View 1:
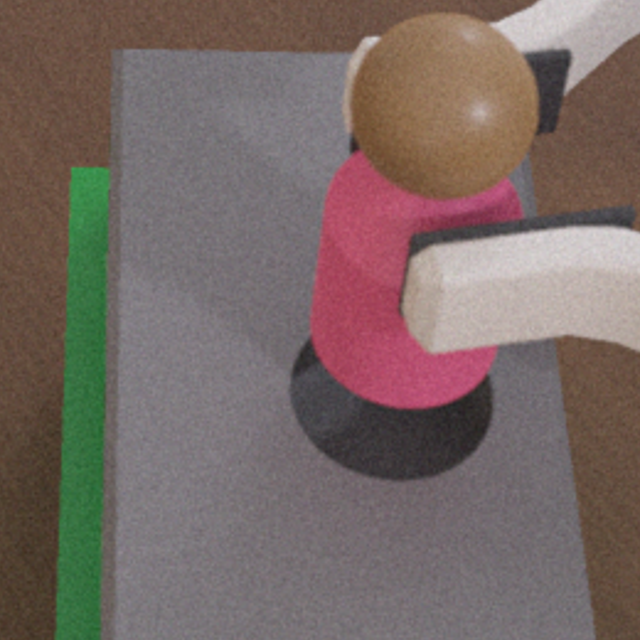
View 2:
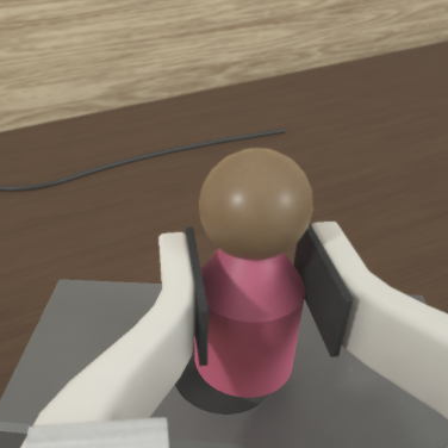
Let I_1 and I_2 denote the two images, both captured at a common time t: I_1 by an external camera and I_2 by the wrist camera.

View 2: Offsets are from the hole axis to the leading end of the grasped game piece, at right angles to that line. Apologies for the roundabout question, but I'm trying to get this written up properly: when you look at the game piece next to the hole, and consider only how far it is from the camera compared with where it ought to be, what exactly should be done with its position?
Move it farther from the camera
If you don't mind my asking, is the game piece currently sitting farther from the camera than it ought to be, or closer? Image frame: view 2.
closer
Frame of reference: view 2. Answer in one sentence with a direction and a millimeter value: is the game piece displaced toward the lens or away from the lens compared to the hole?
It is displaced 1.0 mm toward the lens.
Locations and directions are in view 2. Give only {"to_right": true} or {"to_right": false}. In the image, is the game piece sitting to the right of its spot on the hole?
{"to_right": true}
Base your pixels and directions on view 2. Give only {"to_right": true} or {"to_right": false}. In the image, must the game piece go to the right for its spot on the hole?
{"to_right": false}
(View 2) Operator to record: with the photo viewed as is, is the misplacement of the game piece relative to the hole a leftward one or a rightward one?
Rightward
